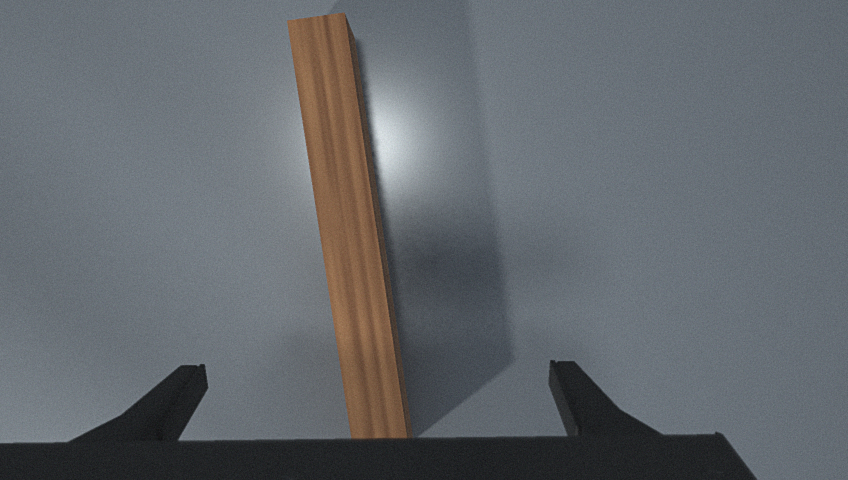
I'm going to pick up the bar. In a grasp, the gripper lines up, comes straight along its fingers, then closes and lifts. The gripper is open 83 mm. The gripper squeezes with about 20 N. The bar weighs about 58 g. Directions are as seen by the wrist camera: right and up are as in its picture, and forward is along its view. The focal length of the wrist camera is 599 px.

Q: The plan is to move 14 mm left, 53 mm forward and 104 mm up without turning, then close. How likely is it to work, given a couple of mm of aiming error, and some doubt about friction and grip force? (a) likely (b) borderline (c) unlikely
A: b
